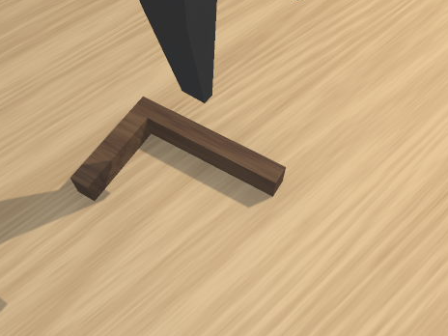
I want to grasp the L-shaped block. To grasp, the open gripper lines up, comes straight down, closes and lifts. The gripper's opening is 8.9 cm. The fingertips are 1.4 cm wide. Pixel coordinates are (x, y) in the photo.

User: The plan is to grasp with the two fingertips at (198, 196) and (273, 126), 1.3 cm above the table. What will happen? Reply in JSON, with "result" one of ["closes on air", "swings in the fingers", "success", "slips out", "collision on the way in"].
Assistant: {"result": "success"}
